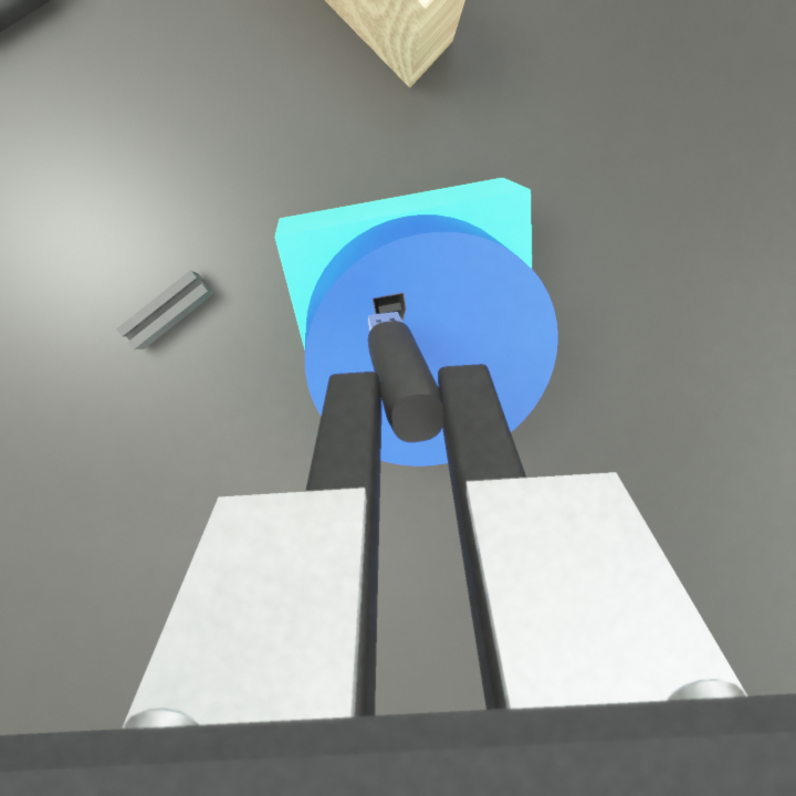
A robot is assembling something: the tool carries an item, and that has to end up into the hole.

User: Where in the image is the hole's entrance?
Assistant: (390, 309)
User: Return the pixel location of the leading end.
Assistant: (383, 326)
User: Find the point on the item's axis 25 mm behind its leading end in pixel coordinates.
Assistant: (397, 363)
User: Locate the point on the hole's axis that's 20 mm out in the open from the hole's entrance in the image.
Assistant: (400, 336)
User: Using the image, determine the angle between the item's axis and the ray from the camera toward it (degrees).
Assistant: 21
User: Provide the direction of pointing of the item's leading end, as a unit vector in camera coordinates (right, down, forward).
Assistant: [-0.15, -0.46, 0.87]
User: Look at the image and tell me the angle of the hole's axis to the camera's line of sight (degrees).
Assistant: 21
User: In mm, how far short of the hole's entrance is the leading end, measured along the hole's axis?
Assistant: 11.7 mm
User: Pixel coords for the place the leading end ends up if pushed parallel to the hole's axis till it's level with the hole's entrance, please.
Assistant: (379, 310)
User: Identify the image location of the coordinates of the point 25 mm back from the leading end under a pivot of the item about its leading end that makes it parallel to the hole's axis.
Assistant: (396, 366)
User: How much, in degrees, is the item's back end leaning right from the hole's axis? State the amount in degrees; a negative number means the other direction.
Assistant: +1
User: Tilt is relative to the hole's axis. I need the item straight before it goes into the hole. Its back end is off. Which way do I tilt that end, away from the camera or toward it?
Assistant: Away from the camera.
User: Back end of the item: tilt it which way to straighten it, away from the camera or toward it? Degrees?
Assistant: Away from the camera, 2°
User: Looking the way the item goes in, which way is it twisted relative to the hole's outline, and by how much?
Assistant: Clockwise, 5°
